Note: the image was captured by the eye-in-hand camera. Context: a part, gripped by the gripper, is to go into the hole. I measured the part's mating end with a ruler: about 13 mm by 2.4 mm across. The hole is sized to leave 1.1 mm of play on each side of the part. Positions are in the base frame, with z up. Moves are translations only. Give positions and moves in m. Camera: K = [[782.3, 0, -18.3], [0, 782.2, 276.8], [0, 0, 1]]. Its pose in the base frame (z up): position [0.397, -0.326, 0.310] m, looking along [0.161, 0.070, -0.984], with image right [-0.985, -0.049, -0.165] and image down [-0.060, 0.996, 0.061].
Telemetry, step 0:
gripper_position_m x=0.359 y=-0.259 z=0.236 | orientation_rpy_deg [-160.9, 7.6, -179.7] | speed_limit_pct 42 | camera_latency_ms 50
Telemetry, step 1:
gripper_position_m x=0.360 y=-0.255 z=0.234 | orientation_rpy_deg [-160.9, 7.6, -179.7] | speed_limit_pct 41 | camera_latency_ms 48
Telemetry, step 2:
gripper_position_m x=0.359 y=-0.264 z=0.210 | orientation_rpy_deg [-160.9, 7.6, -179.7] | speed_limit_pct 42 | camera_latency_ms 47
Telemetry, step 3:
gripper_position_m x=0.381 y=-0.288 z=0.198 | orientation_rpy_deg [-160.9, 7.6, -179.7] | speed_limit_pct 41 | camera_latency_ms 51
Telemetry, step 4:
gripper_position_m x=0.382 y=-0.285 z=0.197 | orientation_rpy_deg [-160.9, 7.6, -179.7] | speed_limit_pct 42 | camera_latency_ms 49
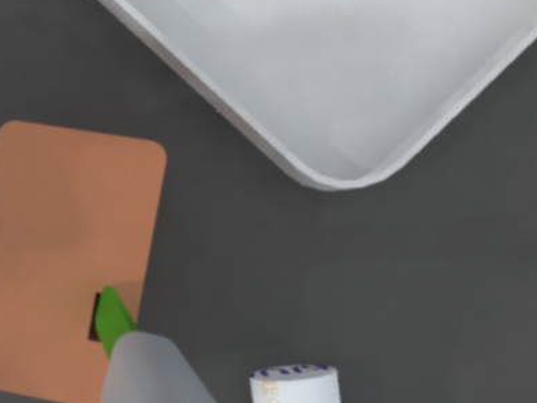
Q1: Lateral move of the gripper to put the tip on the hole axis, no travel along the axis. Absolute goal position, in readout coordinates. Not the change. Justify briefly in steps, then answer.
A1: Now at x=0.382 y=-0.285 z=0.197
Move by x=0.001 y=0.005 z=0.000
x: 0.382 + 0.001 = 0.383
y: -0.285 + 0.005 = -0.280
z: 0.197 + 0.000 = 0.197
Final answer: x=0.383 y=-0.280 z=0.197
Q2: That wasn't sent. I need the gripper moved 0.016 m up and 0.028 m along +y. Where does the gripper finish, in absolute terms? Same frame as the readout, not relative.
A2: x=0.382 y=-0.257 z=0.213
